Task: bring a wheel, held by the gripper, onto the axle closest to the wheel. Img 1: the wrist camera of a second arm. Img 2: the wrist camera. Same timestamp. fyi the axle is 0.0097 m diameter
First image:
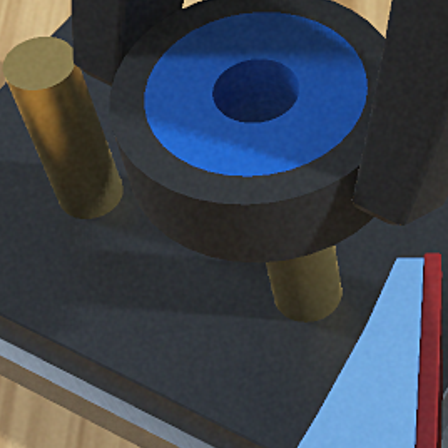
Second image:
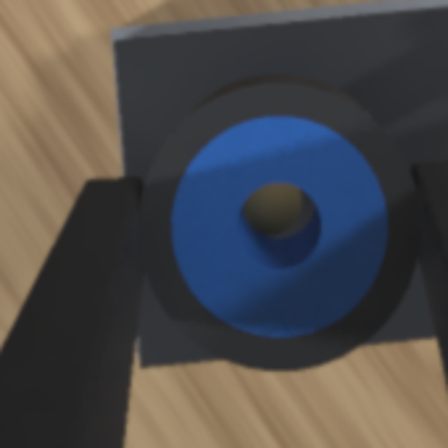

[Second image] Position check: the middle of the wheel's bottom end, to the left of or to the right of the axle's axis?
Right

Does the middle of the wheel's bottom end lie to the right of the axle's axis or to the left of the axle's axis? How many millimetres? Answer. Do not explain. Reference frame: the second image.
Right, 1.5 mm

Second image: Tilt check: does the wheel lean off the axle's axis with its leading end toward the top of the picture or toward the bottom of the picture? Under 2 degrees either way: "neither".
neither

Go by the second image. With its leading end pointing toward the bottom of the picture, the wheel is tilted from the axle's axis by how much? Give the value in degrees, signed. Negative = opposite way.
-1

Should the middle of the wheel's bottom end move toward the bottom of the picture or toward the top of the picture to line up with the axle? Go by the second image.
Down
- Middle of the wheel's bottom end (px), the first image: (268,155)
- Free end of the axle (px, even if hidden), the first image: (283,169)
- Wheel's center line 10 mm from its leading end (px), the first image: (257,99)
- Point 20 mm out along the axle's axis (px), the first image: (260,56)
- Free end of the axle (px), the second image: (267,200)
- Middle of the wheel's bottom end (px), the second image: (278,199)
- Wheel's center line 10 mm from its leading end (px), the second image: (279,221)
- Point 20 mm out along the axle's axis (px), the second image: (266,244)
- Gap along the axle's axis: 2.2 mm
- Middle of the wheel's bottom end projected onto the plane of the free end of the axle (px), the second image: (277,195)
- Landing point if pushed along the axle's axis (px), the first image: (270,167)
